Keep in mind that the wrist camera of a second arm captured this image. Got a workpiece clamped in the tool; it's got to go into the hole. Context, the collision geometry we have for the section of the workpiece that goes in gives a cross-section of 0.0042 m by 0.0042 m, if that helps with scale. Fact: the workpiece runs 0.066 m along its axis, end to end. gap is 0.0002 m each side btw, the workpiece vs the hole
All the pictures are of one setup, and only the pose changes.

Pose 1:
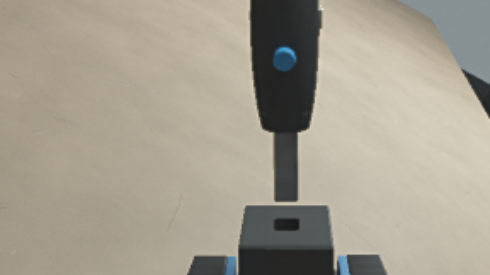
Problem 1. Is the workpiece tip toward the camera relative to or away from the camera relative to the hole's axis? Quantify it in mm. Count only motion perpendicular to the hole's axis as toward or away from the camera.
0.0 mm

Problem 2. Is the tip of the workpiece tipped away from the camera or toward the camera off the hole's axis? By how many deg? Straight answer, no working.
0°

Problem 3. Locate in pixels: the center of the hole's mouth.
(286, 224)

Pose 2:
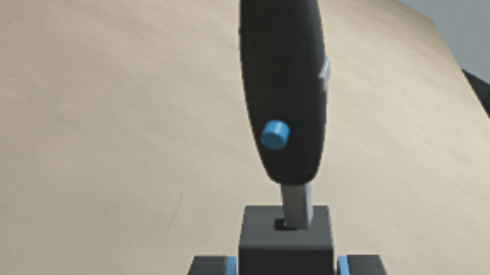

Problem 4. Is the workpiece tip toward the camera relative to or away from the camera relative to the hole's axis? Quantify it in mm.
Toward, 3.9 mm

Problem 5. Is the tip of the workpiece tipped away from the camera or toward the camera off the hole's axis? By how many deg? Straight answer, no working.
Away, 24°

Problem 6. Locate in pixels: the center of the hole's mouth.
(286, 224)

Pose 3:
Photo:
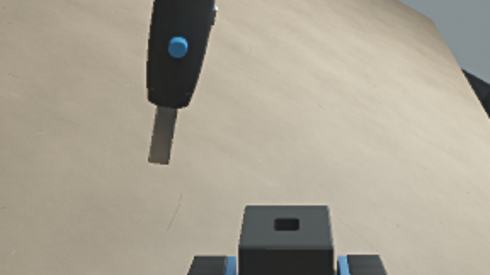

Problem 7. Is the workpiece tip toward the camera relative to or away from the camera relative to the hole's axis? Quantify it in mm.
Away, 21.4 mm

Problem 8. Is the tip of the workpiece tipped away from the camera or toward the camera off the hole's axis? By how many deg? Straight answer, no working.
Away, 5°

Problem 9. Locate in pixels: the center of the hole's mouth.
(286, 224)

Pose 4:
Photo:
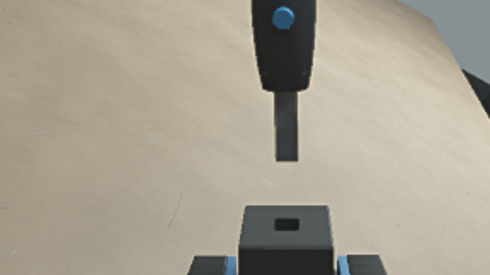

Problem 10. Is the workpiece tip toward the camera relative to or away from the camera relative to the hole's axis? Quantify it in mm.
Away, 5.5 mm

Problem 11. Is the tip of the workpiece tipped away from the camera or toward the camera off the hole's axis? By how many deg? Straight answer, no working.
Toward, 3°

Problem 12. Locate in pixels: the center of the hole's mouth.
(286, 224)

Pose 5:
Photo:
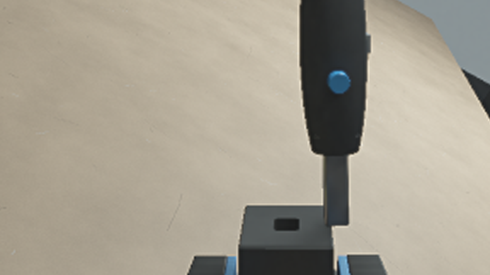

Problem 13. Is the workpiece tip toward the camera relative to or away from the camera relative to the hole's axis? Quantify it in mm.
Away, 0.6 mm

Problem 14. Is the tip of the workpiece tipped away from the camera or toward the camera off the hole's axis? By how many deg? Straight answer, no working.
Toward, 5°

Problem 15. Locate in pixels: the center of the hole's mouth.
(286, 224)

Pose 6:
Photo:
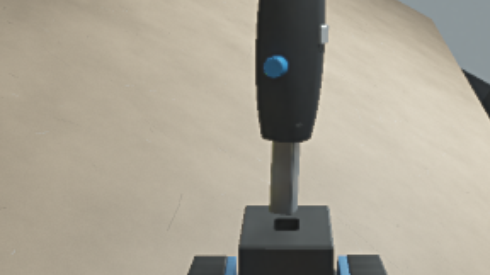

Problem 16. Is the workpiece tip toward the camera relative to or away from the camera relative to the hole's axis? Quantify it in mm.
Away, 1.1 mm

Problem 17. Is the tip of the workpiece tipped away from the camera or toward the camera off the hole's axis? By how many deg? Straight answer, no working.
Toward, 8°

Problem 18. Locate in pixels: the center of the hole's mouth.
(286, 224)

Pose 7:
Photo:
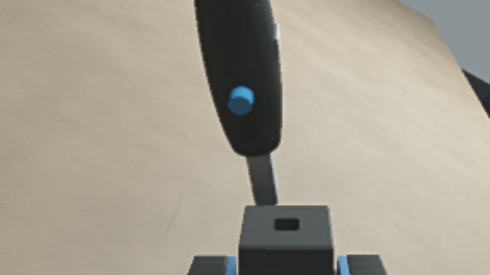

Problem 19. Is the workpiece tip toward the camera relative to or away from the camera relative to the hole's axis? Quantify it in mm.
Away, 1.2 mm

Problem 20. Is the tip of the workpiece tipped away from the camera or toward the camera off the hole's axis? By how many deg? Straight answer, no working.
Away, 19°

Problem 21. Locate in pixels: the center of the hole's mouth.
(286, 224)

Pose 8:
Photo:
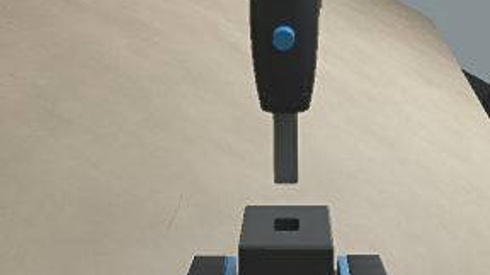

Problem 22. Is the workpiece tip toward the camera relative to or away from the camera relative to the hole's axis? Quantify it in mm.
0.0 mm

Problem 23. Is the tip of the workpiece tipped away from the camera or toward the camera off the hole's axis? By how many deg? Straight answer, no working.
0°

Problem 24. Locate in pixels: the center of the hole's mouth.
(286, 224)
